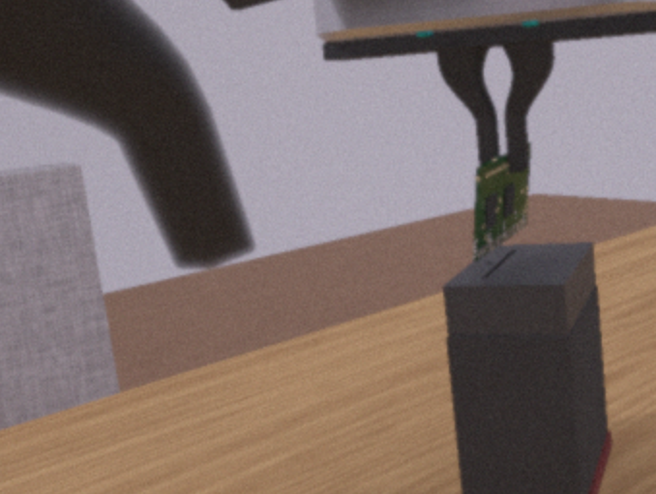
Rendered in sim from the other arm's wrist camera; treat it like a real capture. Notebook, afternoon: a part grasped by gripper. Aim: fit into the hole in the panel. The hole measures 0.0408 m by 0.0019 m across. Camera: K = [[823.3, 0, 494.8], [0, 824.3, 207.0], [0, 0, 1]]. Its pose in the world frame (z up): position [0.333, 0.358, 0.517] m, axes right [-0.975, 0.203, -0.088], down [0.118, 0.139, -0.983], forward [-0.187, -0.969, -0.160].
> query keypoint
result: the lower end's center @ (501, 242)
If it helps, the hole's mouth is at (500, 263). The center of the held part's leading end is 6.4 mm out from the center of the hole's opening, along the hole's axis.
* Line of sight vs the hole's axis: 77°
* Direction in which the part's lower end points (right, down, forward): [-0.04, 0.95, 0.32]
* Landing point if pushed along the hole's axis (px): (502, 260)

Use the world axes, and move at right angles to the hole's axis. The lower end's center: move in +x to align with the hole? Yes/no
Yes

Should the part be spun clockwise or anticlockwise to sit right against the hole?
anticlockwise

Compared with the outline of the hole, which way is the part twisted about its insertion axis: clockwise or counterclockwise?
It's twisted clockwise.

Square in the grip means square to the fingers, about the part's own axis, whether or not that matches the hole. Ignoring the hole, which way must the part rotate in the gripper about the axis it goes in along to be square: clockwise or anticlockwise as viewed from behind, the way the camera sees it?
anticlockwise

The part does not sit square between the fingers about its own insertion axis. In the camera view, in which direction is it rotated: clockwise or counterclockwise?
Clockwise

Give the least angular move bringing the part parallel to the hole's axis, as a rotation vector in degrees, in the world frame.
[11, 5, 0]

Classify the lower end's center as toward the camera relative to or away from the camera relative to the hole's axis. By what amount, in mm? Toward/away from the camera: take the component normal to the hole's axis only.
Unclear from this view: probably between 1.0 mm toward and 12.0 mm away. I'd look again from closer, or from another side.

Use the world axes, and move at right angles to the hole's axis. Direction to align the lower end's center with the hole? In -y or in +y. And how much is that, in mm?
Hard to tell from this view: somewhere between 4.0 mm -y and 6.0 mm +y. A closer look or another angle would help.

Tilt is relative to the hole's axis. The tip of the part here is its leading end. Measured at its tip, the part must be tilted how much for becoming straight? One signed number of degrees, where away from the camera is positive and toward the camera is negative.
-9°

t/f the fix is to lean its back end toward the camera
false

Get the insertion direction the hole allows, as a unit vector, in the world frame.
[0.00, 0.00, -1.00]

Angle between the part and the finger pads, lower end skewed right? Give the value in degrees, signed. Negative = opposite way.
-9
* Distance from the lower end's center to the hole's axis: 3.4 mm
